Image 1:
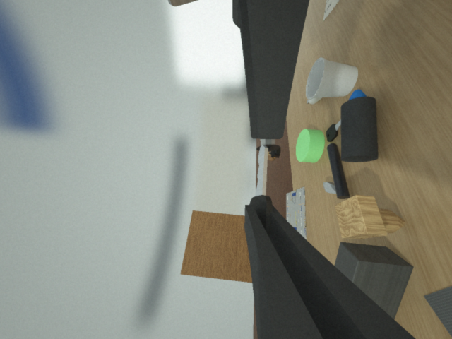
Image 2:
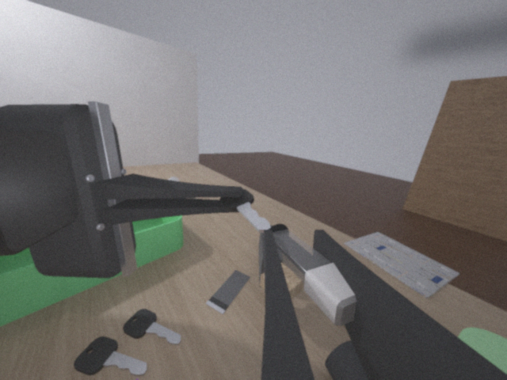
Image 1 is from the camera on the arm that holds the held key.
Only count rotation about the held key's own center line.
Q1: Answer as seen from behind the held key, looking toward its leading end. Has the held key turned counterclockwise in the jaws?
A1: No
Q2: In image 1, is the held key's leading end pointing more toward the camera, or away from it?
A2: Away
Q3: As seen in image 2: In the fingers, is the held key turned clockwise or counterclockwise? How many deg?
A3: Counterclockwise, 15°
